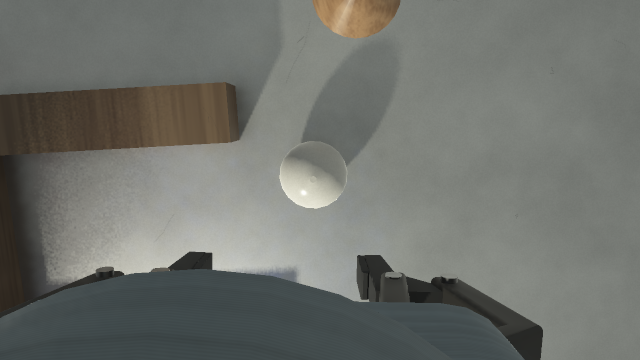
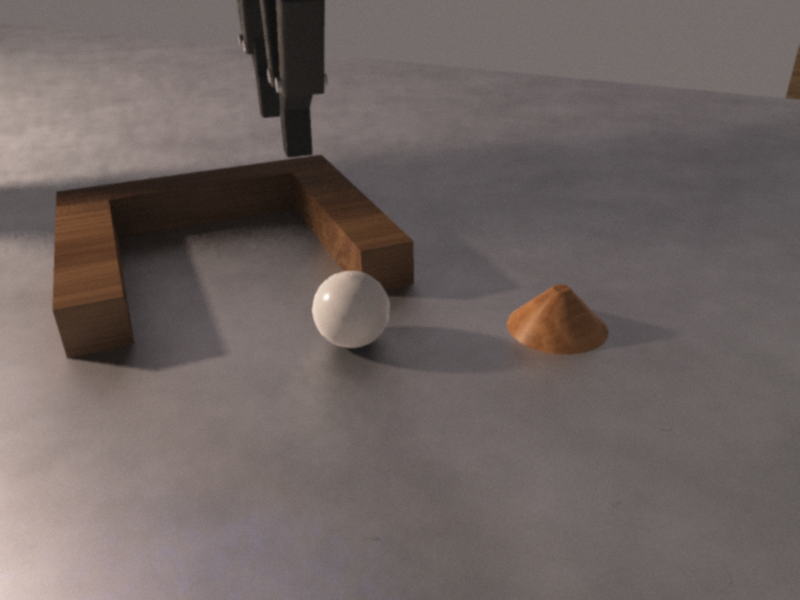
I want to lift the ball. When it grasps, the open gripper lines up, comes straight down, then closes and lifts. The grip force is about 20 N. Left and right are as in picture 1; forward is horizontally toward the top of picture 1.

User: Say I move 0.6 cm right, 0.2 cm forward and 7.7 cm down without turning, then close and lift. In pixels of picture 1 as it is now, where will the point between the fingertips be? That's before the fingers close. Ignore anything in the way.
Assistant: (307, 211)

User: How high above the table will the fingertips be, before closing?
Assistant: 1.9 cm

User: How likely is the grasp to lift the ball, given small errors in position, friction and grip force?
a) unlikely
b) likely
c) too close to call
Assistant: a
